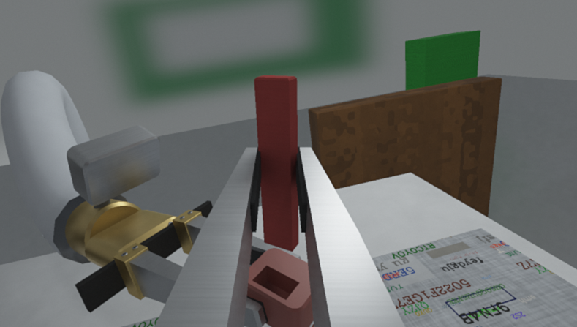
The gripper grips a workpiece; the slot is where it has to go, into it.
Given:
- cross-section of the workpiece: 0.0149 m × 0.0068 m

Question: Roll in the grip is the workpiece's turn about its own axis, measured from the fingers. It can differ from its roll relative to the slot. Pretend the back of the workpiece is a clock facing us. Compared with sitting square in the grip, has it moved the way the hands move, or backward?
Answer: It has moved the way the hands move, 28°.
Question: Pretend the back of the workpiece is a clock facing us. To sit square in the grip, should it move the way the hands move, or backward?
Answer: It should move backward, 28°.
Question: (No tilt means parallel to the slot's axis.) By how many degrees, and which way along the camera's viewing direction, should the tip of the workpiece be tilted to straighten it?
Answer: 3° away from the camera
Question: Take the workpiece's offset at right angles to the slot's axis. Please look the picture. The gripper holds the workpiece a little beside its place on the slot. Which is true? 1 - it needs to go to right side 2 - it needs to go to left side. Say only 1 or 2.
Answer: 2
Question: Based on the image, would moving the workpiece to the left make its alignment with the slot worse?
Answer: No
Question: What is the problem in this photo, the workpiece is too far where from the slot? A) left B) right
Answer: B
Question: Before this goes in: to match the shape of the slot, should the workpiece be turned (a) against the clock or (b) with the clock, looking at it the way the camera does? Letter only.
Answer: b
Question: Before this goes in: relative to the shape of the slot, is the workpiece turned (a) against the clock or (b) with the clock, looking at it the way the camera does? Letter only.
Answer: a
